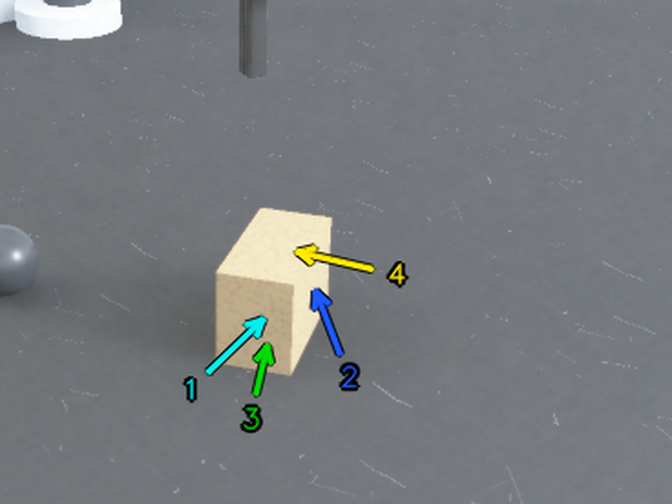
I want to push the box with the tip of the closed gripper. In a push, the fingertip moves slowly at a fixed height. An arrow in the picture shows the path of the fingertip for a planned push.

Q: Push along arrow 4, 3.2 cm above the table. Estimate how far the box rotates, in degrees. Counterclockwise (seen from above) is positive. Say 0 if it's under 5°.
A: 24
